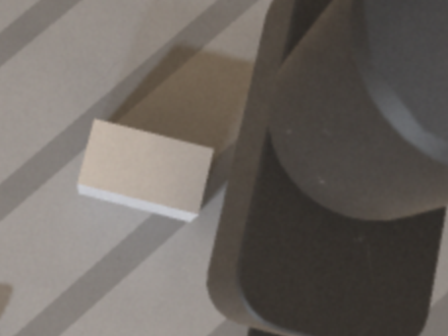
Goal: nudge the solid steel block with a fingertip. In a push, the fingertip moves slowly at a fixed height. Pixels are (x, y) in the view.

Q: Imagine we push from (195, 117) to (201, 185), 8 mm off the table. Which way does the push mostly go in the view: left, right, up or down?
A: down

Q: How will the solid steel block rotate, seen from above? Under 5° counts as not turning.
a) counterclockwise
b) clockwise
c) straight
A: b
